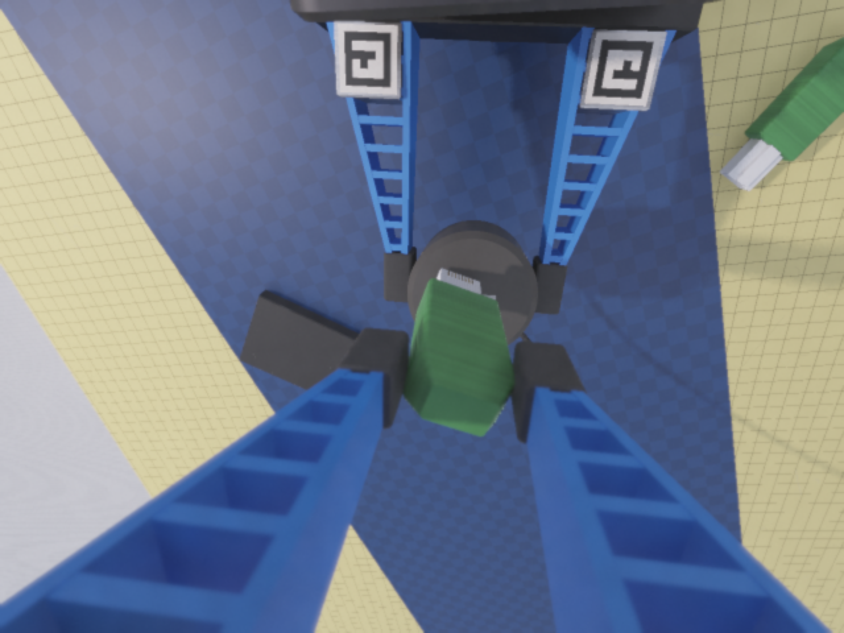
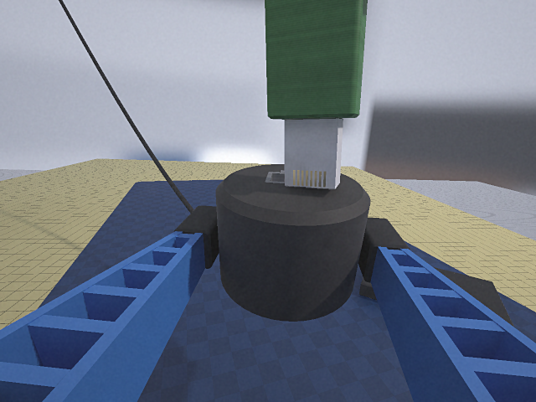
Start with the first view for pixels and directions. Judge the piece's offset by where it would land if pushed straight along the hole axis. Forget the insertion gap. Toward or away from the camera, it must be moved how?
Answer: Away from the camera
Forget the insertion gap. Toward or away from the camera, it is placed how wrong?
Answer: Too much toward the camera
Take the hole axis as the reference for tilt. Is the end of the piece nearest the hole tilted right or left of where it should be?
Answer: left
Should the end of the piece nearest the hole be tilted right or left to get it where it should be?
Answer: right
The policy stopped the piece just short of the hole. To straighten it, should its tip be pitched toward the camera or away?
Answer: Its tip should be pitched away from the camera.
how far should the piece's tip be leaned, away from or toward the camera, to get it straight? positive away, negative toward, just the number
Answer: +7°
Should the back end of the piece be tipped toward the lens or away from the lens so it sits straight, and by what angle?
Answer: Toward the lens, 7°
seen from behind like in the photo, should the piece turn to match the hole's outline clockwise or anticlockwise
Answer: anticlockwise
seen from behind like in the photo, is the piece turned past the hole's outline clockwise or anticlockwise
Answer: clockwise
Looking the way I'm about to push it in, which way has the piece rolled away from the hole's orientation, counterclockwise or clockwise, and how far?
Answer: Clockwise, 17°.
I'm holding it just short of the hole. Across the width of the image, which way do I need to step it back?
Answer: To the right.
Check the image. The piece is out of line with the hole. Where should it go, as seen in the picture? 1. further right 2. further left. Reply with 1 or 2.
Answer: 1
